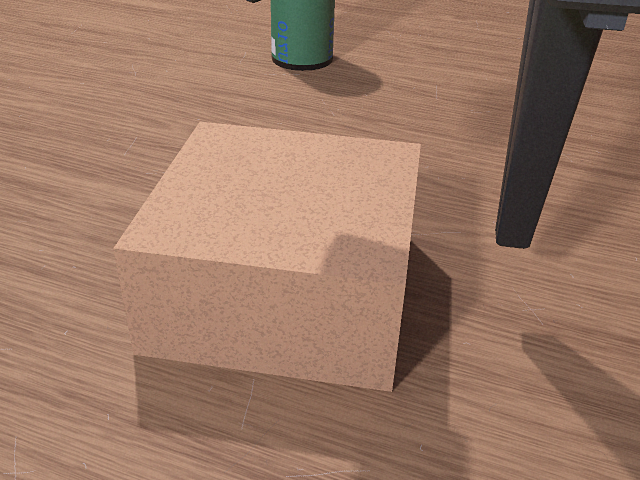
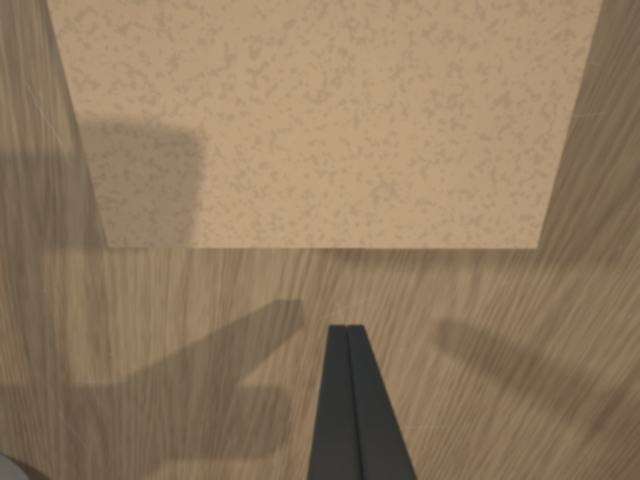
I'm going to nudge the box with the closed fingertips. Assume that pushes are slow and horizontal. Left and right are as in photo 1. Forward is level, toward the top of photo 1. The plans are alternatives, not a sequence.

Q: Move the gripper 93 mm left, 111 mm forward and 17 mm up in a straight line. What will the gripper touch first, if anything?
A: The box

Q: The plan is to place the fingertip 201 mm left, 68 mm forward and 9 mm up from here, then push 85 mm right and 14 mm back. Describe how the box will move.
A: It slides, and turns clockwise by about 20° (seen from above).

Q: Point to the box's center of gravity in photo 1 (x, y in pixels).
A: [285, 242]

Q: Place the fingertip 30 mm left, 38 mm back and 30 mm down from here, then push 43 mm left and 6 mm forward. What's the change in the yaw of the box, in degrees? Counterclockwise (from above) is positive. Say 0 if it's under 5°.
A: -10

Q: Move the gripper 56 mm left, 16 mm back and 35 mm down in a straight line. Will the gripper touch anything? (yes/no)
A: yes

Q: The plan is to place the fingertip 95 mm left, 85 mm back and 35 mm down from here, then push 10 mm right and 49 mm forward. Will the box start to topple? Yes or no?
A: No

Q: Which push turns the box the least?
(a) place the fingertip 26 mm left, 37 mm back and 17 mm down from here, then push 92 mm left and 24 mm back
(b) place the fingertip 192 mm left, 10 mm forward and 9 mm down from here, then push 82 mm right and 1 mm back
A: (b)

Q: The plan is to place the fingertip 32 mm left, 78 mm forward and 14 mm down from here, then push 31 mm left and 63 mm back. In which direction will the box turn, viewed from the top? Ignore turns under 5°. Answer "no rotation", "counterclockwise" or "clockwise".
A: clockwise

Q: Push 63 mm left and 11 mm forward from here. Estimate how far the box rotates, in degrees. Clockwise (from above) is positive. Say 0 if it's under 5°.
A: 0

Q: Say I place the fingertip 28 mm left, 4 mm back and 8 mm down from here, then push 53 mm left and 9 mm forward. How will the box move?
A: It slides along with almost no turn.

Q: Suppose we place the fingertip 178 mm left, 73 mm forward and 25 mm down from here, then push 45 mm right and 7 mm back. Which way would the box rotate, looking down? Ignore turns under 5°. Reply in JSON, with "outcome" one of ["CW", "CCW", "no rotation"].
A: {"outcome": "CW"}

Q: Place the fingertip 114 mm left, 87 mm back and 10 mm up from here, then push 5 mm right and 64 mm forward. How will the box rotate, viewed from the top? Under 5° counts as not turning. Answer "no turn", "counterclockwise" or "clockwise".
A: no turn

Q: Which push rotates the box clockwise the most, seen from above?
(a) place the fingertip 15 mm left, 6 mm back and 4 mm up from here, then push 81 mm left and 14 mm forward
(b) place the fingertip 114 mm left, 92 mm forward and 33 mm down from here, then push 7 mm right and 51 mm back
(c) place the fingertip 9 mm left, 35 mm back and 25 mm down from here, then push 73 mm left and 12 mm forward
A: (c)

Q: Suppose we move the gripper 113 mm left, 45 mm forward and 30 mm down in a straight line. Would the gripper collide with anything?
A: Yes.
